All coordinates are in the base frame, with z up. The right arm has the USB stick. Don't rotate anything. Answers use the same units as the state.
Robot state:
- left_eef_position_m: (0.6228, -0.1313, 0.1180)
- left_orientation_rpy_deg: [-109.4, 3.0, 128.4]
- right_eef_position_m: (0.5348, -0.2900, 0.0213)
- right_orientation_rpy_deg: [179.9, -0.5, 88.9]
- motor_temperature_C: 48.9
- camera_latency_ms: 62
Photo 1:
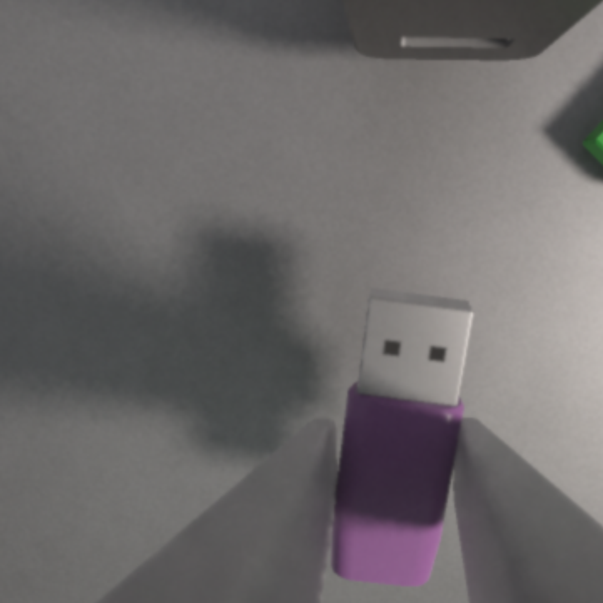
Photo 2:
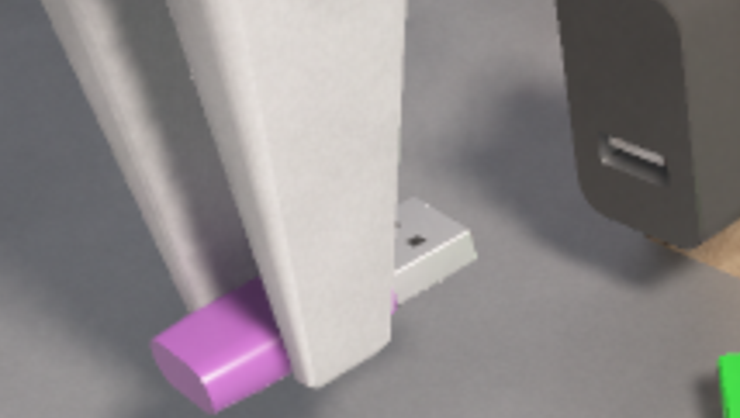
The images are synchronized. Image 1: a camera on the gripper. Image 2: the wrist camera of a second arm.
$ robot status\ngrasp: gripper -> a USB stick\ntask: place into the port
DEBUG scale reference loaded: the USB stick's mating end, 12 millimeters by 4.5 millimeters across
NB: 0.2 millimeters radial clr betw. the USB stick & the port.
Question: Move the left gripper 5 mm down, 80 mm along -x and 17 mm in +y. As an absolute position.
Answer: (0.5428, -0.1143, 0.1130)
